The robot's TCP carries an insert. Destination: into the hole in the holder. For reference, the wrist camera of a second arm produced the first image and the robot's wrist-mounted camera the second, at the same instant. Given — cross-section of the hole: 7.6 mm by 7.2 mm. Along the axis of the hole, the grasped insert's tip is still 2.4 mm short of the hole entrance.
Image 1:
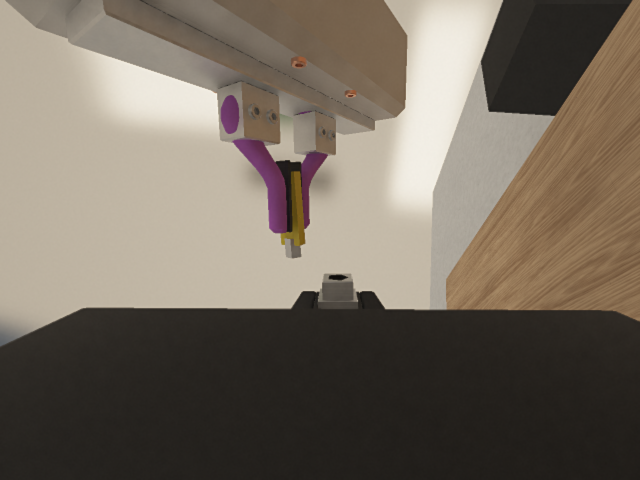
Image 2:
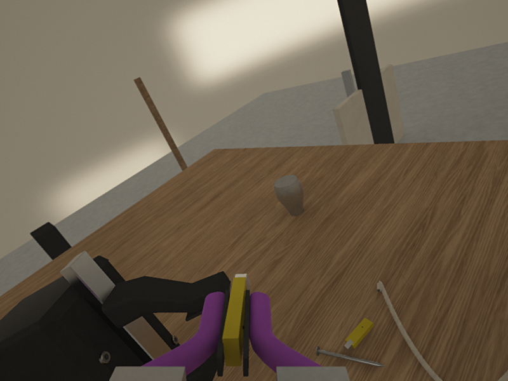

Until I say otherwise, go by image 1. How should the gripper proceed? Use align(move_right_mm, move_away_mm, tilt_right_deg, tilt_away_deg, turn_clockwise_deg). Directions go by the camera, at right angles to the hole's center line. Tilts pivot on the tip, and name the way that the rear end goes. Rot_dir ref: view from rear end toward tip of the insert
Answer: align(16.9, -24.1, 3, 1, -27)
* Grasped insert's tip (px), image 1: [294, 256]
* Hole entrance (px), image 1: [337, 277]
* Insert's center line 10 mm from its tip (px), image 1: [292, 234]
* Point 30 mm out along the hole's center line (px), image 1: [337, 192]
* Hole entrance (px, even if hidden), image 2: [220, 332]
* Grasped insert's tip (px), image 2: [241, 280]
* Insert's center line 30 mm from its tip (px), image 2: [234, 336]
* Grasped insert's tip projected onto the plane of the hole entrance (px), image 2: [241, 276]
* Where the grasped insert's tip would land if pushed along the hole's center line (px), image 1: [294, 261]
